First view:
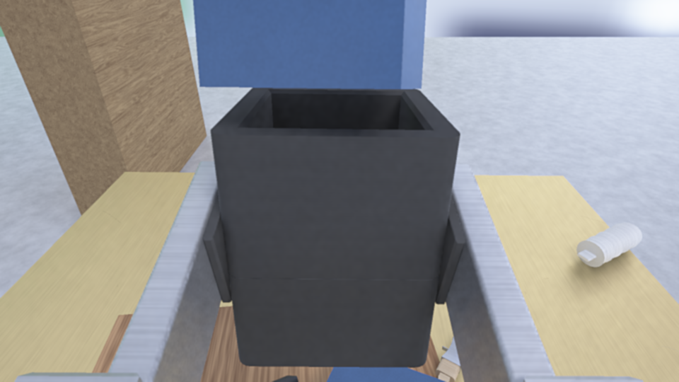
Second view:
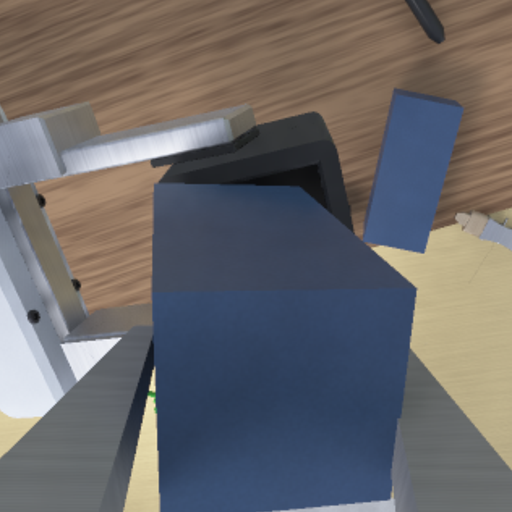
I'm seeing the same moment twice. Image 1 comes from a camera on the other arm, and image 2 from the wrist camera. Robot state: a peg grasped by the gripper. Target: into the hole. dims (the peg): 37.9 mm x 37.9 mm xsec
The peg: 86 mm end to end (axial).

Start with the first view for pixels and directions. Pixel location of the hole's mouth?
(336, 106)
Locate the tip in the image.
(326, 88)
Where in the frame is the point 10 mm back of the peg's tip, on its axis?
(326, 39)
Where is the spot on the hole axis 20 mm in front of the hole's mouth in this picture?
(337, 18)
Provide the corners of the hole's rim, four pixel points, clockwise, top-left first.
(270, 89), (401, 91), (428, 128), (243, 126)
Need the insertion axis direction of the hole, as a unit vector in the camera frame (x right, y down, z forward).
[-0.02, 0.90, 0.43]
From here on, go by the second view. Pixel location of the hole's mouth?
(266, 246)
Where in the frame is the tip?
(227, 254)
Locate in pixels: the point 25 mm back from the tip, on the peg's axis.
(238, 283)
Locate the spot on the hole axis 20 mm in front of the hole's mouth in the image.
(264, 271)
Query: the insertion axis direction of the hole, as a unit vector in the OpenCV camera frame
[-0.05, -0.43, 0.90]
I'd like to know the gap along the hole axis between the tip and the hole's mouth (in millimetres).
6.3 mm
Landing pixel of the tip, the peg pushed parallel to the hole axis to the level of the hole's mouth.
(229, 247)
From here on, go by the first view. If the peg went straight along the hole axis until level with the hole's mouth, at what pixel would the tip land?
(326, 116)
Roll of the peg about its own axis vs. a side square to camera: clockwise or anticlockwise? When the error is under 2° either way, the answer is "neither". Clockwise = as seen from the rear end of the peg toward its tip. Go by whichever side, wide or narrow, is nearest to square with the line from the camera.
clockwise
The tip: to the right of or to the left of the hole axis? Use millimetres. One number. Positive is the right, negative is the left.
-2.3
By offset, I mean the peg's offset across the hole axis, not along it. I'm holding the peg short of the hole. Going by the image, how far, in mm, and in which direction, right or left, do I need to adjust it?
2.3 mm, right
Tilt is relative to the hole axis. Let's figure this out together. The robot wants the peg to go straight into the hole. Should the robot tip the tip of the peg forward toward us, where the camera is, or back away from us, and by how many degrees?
Back away from us, 11 degrees.
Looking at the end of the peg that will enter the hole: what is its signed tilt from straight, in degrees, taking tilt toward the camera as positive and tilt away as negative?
11°
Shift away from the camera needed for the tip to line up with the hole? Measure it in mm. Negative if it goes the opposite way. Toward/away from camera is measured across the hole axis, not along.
+10.1
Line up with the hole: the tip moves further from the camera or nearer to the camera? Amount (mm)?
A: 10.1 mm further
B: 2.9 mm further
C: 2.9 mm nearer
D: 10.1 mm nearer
A
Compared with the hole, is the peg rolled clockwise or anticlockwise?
clockwise
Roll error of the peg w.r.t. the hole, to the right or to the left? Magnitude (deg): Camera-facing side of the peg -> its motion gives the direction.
left, 17°
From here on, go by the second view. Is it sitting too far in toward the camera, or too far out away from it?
Too far out away from it
